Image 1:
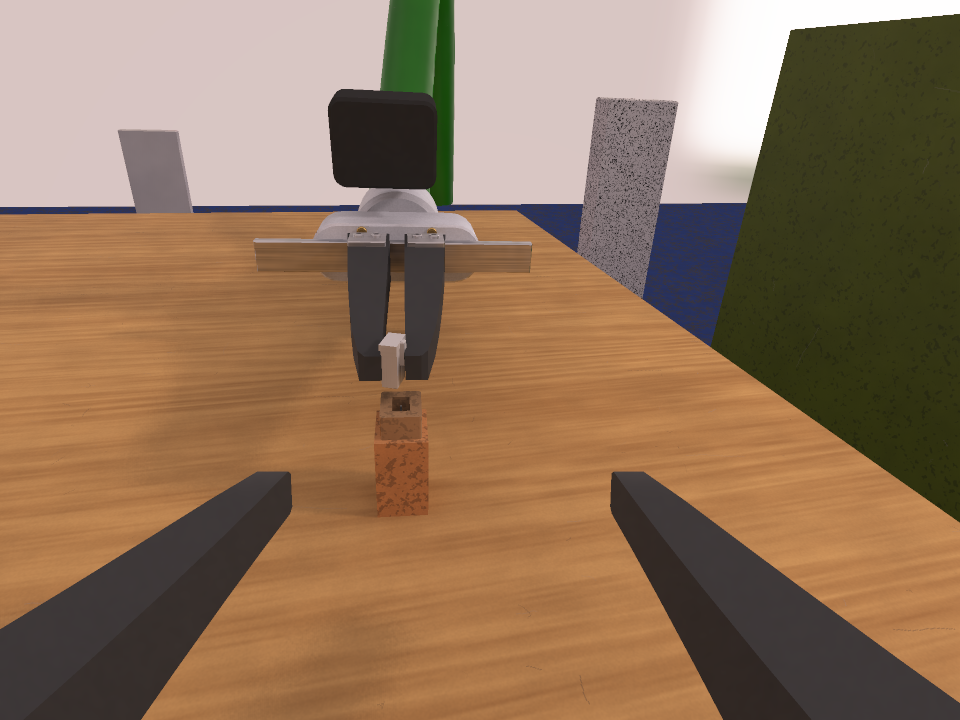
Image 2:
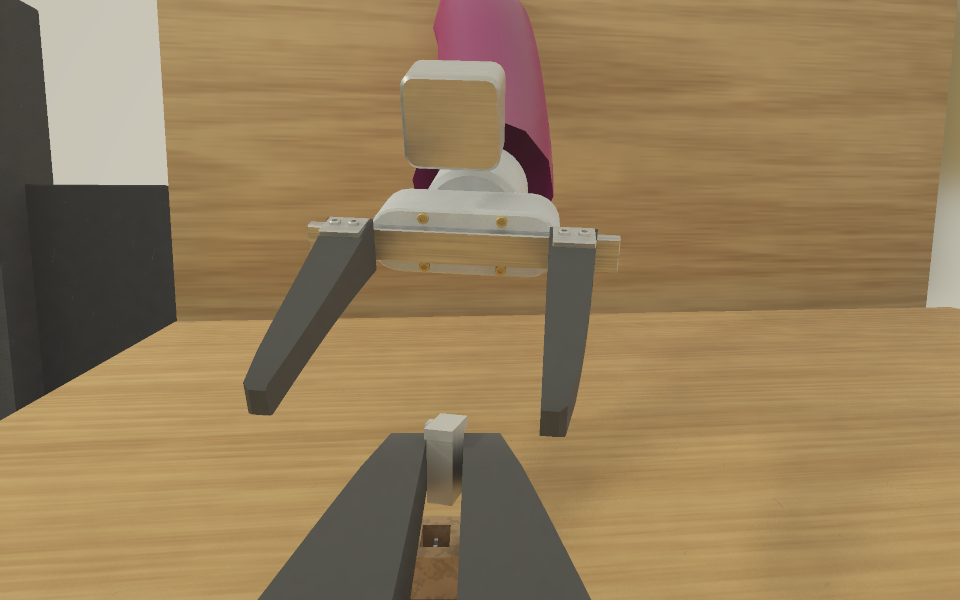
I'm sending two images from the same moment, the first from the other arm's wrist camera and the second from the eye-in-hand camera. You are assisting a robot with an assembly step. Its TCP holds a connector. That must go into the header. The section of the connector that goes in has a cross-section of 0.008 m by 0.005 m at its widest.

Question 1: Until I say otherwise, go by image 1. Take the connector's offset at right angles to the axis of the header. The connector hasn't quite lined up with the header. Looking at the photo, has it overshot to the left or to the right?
It has overshot to the left.
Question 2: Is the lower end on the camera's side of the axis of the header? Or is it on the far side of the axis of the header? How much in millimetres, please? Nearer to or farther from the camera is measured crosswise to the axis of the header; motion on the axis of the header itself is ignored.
camera's side, 0.2 mm
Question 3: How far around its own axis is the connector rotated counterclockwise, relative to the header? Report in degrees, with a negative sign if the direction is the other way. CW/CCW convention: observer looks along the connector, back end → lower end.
-16
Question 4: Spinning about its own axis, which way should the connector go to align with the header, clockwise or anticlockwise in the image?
It should go anticlockwise.
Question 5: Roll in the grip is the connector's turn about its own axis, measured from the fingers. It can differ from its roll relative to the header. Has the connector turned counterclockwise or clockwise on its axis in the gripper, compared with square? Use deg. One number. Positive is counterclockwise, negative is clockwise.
-16
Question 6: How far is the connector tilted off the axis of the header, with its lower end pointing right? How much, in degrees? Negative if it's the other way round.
0
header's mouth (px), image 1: [400, 403]
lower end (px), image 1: [393, 382]
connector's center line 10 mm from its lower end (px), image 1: [392, 354]
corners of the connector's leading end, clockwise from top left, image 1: [389, 375], [404, 377], [397, 389], [381, 387]
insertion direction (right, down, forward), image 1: [-0.04, 0.89, 0.45]
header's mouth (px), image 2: [435, 535]
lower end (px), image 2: [446, 496]
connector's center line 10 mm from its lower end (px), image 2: [446, 446]
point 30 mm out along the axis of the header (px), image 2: [434, 385]
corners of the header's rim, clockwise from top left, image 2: [422, 524], [450, 524], [449, 546], [419, 546]
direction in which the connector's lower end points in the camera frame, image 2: [0.00, 0.99, 0.15]
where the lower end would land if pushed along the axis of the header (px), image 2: [446, 534]
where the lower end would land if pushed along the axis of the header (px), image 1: [394, 404]
